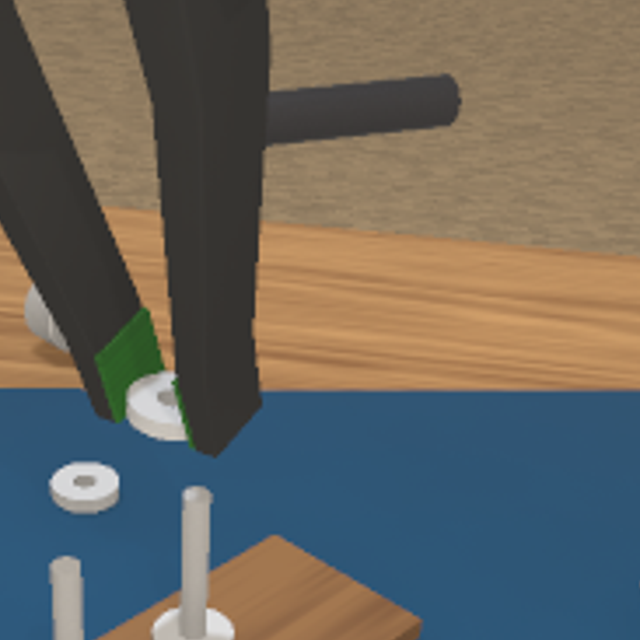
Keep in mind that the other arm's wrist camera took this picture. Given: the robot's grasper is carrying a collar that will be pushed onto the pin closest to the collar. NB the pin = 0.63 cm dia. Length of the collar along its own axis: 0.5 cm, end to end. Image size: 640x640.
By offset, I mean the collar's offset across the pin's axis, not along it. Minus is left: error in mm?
-6.2 mm
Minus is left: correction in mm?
6.2 mm
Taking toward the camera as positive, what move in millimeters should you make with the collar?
5.2 mm
